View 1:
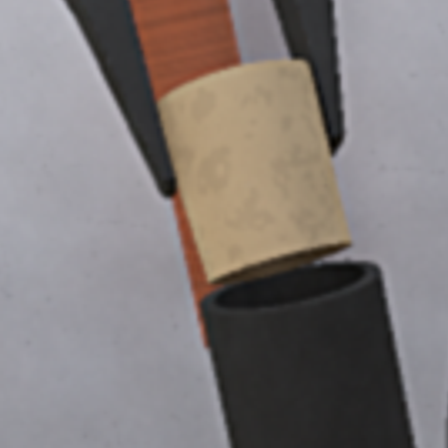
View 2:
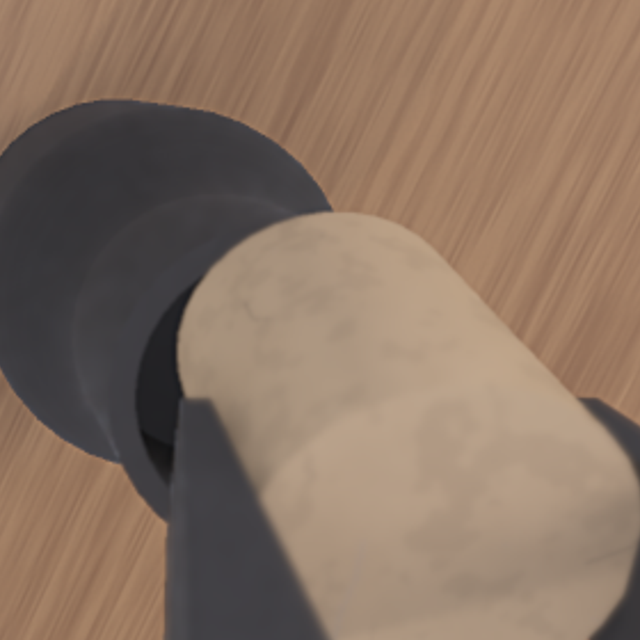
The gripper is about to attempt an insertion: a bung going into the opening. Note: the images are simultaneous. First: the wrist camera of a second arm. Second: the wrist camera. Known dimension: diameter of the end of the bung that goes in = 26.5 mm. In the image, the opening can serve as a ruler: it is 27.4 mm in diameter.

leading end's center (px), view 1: (280, 264)
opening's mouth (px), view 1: (289, 285)
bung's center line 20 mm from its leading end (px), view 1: (249, 153)
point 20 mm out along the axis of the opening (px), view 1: (266, 174)
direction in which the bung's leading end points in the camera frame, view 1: [0.26, 0.95, -0.16]
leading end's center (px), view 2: (319, 341)
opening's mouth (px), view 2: (282, 395)
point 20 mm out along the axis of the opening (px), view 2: (343, 450)
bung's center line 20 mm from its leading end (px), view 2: (388, 465)
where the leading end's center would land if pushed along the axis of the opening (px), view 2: (303, 330)
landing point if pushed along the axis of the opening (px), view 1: (286, 294)

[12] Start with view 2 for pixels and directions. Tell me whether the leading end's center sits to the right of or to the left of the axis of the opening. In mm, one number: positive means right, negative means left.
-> 2

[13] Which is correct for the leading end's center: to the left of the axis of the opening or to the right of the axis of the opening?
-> right

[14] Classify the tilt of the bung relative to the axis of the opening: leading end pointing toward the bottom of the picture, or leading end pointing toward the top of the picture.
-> up

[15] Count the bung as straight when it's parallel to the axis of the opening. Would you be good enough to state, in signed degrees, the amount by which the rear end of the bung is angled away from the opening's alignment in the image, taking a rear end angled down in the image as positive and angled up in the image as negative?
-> +18°

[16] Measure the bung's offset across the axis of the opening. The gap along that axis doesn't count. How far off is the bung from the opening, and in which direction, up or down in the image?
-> 6 mm up

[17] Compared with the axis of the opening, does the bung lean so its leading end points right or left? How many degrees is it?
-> left, 1°

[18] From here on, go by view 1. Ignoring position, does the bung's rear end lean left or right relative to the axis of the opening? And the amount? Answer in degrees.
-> left, 4°

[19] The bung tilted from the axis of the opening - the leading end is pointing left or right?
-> right
